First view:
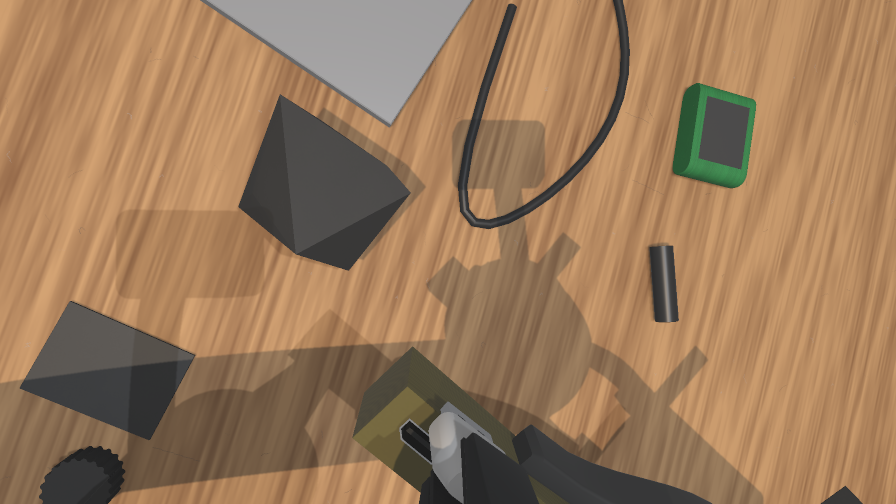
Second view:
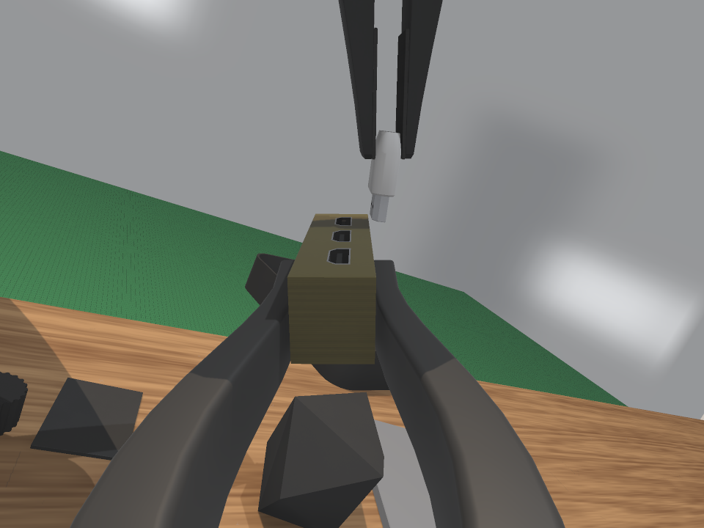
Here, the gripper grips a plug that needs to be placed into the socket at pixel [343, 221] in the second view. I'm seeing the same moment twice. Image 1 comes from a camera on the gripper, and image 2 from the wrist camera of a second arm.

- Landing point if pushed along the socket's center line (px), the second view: [376, 222]
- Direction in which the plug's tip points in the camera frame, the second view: [-0.12, 0.95, 0.29]
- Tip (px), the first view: [463, 424]
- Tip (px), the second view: [377, 217]
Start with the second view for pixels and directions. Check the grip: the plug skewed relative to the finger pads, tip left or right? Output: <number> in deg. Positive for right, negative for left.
-7
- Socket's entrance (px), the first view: [424, 444]
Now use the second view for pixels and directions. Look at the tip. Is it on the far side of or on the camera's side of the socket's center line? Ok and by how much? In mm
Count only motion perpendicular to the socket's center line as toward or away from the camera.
1.9 mm to the camera's side
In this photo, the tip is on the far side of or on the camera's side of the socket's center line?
Camera's side
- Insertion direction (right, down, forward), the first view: [0.00, -0.29, 0.96]
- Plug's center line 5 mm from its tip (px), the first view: [465, 434]
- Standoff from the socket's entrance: 1.7 mm
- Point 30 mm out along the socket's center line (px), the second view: [343, 132]
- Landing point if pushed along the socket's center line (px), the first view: [463, 420]
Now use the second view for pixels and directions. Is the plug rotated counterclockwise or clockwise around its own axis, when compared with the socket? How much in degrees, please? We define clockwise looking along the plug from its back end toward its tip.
2° counterclockwise
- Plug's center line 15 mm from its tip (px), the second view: [383, 174]
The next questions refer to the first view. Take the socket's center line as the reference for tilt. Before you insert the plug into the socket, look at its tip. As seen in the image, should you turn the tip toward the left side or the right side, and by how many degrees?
The right side, 5 degrees
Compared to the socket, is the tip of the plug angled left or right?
Left.
